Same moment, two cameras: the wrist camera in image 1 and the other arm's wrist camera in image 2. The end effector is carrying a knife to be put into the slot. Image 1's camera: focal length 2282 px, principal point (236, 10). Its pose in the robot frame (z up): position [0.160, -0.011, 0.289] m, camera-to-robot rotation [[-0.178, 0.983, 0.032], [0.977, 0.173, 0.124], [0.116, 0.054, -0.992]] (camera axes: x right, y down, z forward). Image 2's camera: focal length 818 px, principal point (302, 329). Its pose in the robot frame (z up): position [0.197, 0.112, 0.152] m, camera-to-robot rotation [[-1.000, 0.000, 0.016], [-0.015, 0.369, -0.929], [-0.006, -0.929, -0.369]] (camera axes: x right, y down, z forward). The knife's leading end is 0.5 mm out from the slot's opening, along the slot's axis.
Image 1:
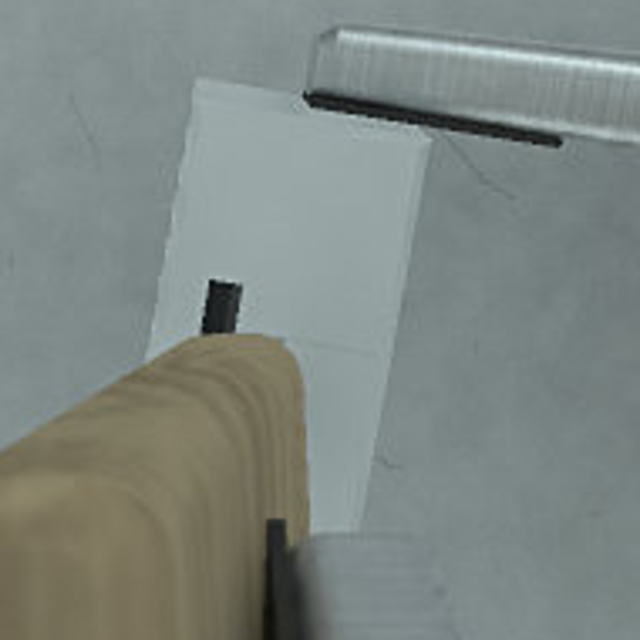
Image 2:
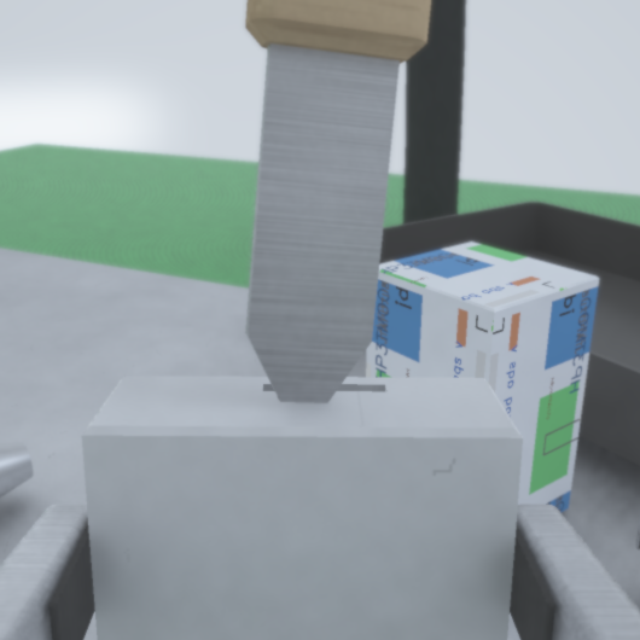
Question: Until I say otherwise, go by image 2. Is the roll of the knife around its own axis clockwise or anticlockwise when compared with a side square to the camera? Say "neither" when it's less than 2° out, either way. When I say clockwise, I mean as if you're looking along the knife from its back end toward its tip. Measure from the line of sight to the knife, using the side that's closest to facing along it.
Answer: Anticlockwise
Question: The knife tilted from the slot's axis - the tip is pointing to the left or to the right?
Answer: Left
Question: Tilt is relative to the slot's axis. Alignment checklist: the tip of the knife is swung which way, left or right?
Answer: left
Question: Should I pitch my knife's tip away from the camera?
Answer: Yes.
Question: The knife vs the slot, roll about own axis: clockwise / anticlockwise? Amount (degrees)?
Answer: Anticlockwise, 13°
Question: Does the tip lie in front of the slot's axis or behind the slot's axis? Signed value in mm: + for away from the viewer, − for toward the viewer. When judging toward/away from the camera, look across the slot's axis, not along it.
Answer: -6.7
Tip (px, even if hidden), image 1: (283, 426)
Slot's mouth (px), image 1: (208, 379)
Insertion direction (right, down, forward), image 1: [-0.01, -0.03, 1.00]
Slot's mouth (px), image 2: (324, 387)
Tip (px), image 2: (303, 401)
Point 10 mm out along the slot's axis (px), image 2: (324, 313)
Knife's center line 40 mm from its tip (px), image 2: (333, 64)
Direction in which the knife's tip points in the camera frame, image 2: [-0.09, 0.99, 0.15]
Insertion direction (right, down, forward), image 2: [0.00, 0.96, 0.27]
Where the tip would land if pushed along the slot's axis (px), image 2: (303, 405)
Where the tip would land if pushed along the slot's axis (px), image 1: (283, 425)
